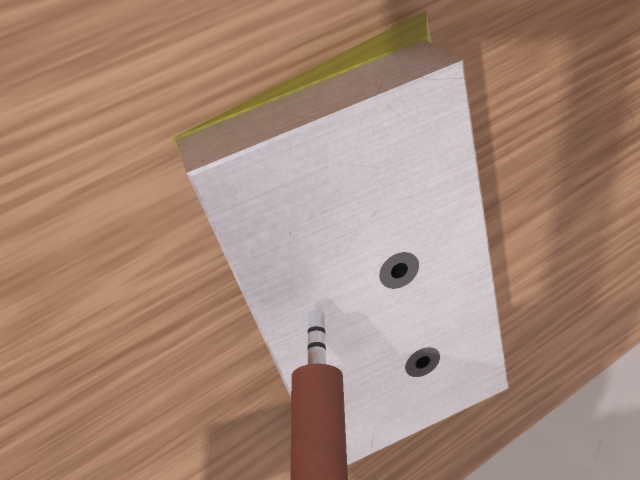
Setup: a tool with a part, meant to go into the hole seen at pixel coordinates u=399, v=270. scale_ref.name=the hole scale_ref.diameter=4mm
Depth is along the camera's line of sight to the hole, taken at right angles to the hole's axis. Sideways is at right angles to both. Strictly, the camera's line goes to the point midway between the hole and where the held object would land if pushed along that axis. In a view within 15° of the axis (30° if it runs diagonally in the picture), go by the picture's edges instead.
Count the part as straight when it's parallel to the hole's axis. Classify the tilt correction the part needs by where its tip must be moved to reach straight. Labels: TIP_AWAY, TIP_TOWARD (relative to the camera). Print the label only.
TIP_AWAY
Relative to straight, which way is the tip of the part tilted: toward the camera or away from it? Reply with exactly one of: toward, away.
toward
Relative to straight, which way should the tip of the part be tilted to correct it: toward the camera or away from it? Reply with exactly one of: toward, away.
away
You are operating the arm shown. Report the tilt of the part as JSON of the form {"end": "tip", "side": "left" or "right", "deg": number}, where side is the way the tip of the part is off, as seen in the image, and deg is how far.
{"end": "tip", "side": "right", "deg": 23}
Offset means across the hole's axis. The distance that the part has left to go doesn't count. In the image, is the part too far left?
Yes
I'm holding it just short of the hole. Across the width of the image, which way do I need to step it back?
To the right.
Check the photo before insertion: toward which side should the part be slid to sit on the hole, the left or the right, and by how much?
The right, 19.2 mm
